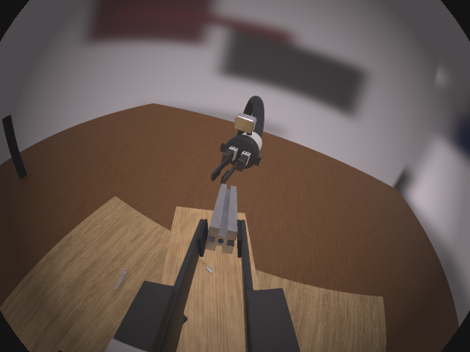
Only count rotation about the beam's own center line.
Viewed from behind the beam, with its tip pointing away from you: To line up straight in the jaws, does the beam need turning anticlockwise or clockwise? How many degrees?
anticlockwise, 13 degrees
